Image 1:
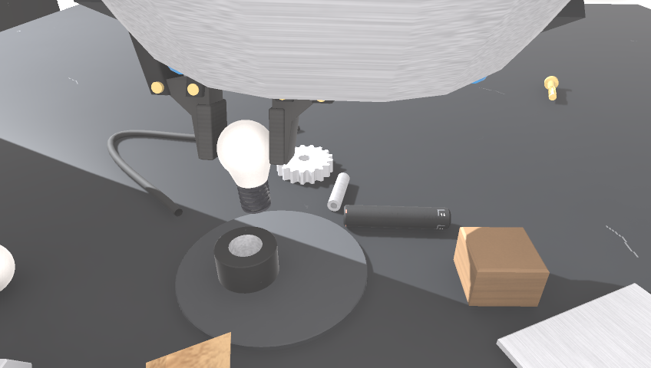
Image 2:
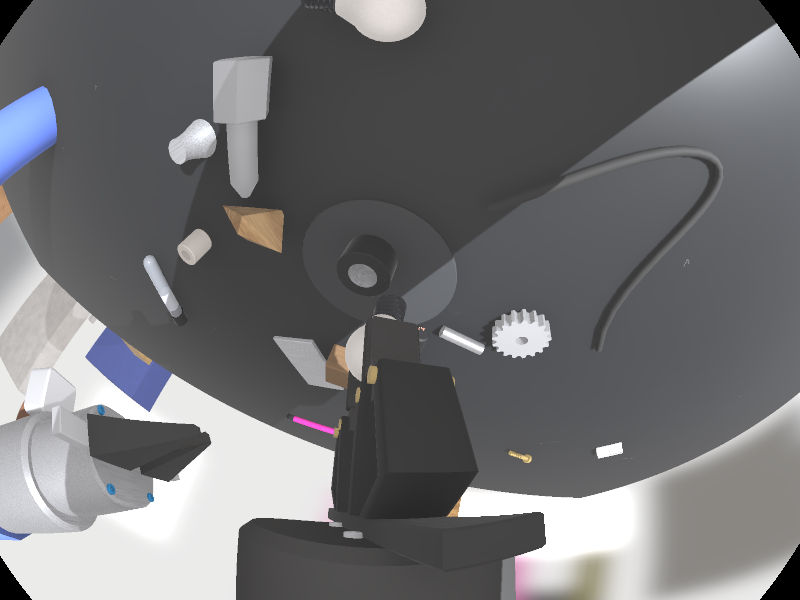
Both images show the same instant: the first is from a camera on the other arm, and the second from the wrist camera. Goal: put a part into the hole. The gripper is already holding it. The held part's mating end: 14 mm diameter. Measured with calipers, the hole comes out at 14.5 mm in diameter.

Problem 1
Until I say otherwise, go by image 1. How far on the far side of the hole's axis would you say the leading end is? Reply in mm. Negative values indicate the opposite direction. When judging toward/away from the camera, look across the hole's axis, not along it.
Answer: 16.4

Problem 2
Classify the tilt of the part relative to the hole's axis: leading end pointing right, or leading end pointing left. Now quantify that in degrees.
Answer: 3° right

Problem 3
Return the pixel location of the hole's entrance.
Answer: [245, 245]

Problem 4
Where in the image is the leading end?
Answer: [256, 205]

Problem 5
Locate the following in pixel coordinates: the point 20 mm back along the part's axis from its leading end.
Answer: [249, 167]

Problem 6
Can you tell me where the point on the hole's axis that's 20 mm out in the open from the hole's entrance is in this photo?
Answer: [240, 207]

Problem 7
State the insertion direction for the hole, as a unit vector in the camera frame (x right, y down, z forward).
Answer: [0.00, 0.85, 0.53]

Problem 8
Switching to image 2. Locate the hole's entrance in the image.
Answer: [362, 276]

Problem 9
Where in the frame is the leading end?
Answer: [392, 304]

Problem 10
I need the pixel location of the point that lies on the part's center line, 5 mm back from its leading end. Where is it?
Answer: [389, 311]

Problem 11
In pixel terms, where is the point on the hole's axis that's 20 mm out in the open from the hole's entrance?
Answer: [348, 306]

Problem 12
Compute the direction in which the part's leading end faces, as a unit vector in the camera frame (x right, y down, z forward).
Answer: [0.21, -0.66, 0.73]

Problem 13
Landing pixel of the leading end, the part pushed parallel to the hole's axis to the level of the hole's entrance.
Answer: [396, 291]

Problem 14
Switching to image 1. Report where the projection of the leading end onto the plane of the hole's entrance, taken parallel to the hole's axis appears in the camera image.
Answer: [258, 220]
